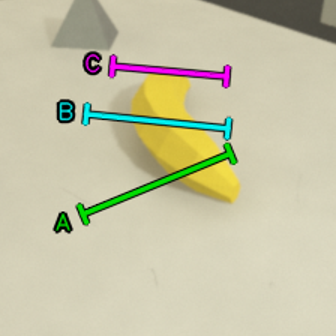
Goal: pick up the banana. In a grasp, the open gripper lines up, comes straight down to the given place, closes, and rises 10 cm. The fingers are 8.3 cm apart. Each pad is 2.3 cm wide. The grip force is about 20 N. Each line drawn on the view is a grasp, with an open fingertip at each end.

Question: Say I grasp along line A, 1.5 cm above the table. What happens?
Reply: It slips out of the fingers as they lift.
